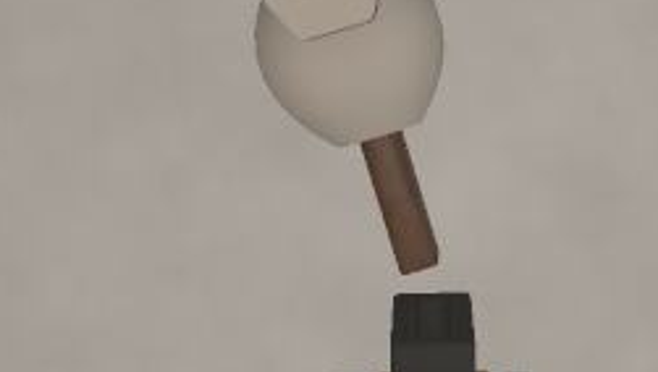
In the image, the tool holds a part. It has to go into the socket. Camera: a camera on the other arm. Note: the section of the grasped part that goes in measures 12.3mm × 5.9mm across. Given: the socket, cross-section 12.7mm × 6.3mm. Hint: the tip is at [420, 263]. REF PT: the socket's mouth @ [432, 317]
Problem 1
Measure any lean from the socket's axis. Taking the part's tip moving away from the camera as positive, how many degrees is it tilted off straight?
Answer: -12.5°
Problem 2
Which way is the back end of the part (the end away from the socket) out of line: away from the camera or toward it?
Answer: Away from the camera
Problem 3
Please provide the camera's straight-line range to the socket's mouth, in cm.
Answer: 17.2 cm
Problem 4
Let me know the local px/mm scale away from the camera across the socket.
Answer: 2.8
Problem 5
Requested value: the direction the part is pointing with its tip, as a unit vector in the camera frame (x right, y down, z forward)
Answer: [0.29, 0.96, 0.05]
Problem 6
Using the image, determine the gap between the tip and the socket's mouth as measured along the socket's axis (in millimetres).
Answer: 8.8 mm
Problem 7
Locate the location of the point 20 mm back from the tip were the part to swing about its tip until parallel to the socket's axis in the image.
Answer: [418, 136]
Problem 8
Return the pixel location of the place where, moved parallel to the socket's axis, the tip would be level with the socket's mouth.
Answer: [421, 317]
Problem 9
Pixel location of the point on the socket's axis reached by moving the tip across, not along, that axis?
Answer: [431, 263]
